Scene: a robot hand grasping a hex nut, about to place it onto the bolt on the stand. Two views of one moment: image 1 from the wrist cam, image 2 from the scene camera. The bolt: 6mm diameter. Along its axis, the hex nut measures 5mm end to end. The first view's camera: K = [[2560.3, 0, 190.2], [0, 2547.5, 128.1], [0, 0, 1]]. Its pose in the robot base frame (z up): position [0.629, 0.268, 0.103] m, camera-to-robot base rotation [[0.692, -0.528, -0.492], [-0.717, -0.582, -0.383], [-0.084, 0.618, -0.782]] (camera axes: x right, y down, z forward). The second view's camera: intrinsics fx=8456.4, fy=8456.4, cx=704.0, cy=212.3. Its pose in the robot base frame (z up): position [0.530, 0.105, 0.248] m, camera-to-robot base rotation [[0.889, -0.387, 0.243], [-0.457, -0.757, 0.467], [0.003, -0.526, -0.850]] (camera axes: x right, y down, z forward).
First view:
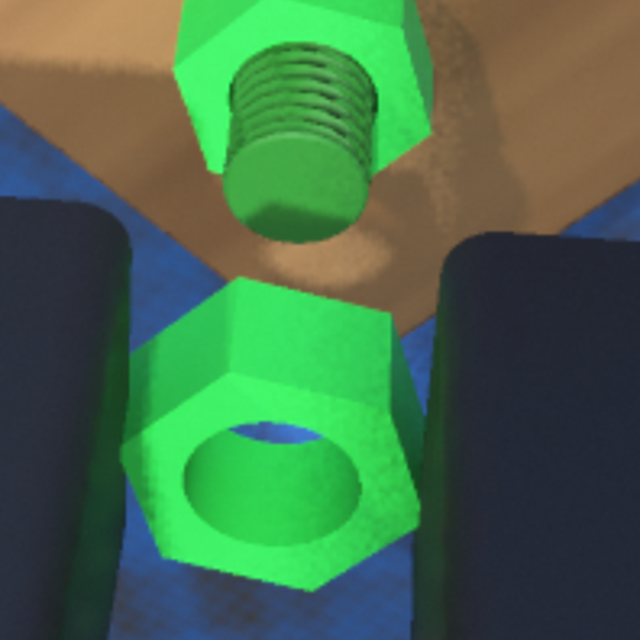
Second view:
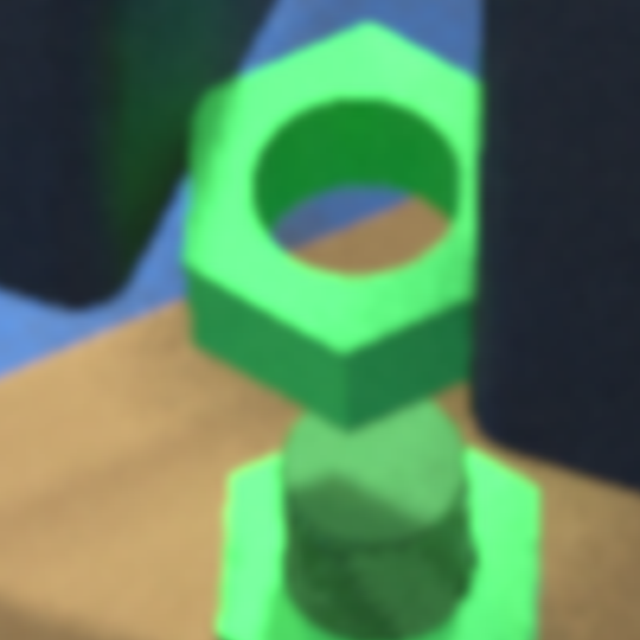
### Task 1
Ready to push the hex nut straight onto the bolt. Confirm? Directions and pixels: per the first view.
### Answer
Yes. It's lined up and straight, so guide it straight on.

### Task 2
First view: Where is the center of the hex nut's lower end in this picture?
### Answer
(279, 383)

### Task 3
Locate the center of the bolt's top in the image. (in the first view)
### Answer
(295, 191)

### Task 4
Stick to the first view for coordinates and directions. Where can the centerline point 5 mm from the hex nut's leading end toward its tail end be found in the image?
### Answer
(271, 483)

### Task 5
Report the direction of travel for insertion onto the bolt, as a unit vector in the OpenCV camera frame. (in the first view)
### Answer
[0.08, -0.62, 0.78]

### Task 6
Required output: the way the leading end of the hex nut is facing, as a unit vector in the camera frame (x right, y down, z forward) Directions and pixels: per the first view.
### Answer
[0.08, -0.62, 0.78]

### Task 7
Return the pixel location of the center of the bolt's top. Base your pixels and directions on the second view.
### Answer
(373, 464)

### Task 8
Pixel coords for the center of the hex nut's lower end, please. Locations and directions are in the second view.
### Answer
(362, 277)

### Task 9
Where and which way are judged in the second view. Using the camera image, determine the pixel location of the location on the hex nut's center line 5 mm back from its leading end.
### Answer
(356, 187)

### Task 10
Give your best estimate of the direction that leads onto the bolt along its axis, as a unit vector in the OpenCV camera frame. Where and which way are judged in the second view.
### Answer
[0.00, 0.53, 0.85]

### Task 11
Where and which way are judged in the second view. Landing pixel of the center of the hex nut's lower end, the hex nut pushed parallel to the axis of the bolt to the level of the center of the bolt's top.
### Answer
(373, 464)

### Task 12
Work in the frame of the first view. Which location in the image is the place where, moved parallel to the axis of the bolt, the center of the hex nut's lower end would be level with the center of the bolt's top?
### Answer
(295, 191)
